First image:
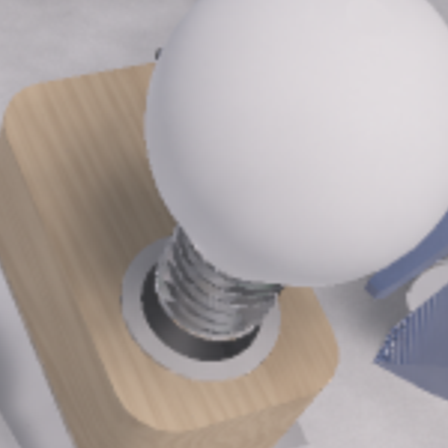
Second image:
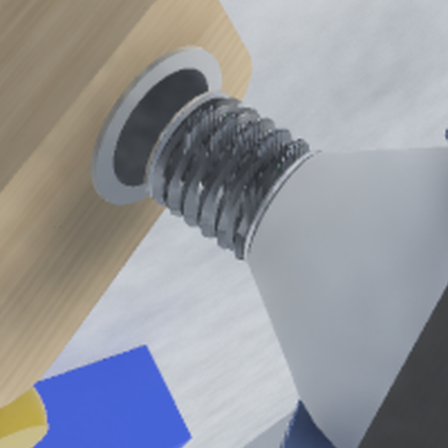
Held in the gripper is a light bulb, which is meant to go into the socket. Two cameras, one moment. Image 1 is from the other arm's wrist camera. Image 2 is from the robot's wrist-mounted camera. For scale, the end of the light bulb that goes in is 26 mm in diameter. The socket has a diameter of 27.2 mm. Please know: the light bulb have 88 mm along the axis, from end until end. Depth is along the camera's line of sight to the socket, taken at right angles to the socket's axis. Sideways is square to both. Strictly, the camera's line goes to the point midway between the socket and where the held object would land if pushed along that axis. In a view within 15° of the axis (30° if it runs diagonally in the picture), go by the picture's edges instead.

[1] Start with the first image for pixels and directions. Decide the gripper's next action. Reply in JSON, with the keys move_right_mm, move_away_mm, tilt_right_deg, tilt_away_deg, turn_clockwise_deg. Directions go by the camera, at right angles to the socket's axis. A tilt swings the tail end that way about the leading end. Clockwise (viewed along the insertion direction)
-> {"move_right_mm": 0.1, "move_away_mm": -0.2, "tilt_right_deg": 0, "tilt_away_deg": 0, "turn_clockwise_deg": 0}
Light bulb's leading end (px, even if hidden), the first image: [210, 289]
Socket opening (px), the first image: [202, 305]
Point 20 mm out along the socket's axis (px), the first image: [230, 258]
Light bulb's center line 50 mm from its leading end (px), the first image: [290, 154]
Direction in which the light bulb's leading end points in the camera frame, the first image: [-0.25, 0.45, 0.86]
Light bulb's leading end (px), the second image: [187, 144]
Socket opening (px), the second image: [163, 127]
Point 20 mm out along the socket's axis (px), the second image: [241, 176]
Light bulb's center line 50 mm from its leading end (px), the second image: [399, 281]
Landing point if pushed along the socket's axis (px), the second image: [163, 128]
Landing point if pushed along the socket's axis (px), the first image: [202, 304]
